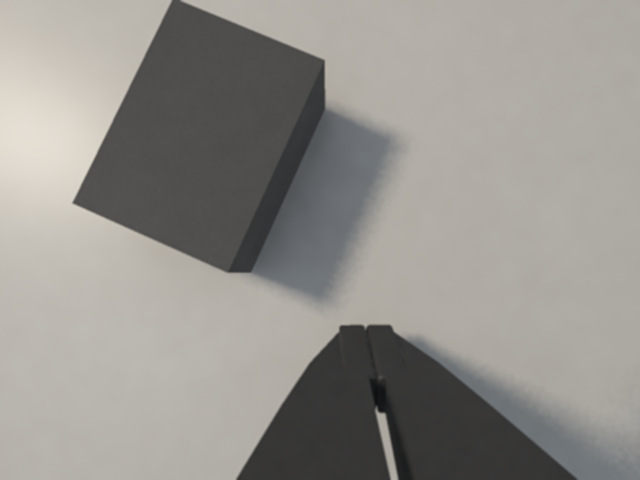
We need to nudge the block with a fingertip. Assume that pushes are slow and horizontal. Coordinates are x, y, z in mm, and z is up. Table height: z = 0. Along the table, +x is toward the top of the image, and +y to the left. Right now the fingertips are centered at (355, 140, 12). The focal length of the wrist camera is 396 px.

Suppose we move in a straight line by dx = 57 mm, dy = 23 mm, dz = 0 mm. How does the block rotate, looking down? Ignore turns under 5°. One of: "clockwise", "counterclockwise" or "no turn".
counterclockwise
